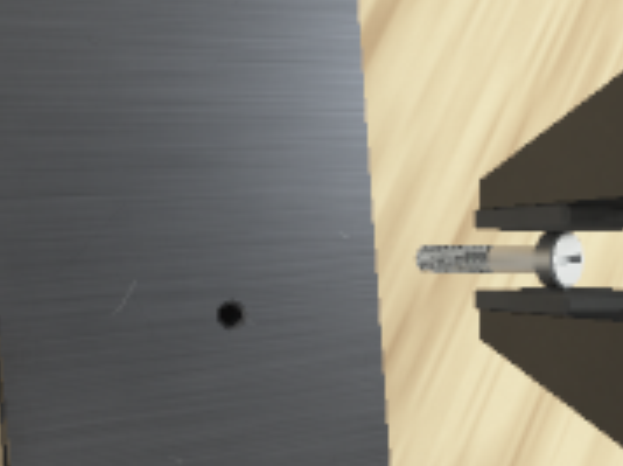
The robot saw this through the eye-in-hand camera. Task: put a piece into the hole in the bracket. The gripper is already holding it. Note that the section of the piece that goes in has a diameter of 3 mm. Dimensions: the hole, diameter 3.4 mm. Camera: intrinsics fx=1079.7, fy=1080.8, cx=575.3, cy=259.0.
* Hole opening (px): (231, 315)
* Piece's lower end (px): (424, 258)
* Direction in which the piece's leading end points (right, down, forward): [-0.82, -0.01, 0.57]
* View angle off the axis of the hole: 15°
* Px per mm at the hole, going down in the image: 6.4
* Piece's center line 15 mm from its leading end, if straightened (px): (488, 258)
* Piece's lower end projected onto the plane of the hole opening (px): (254, 258)

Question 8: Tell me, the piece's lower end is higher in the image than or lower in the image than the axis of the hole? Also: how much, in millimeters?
Higher, 8.8 mm

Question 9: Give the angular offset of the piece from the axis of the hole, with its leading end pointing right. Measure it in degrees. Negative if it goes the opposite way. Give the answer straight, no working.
-23

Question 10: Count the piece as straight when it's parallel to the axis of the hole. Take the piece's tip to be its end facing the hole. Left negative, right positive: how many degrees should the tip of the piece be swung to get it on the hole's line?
23°
